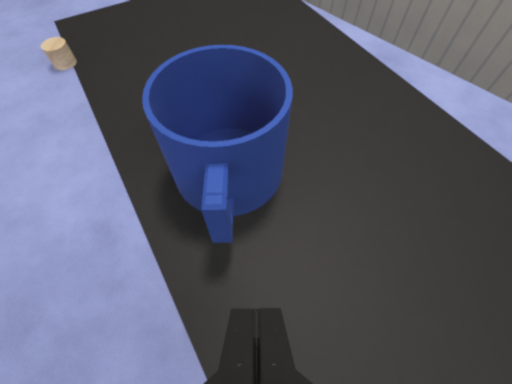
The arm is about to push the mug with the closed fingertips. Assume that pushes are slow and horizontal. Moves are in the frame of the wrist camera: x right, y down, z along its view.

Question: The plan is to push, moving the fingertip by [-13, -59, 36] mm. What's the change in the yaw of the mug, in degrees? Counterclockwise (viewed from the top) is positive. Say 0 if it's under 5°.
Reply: 0

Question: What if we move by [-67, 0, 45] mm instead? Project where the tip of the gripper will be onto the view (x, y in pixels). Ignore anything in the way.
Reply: [136, 294]

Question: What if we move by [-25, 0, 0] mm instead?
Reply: [195, 332]

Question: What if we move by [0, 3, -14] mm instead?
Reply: [256, 358]

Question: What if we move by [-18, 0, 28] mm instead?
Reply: [220, 305]
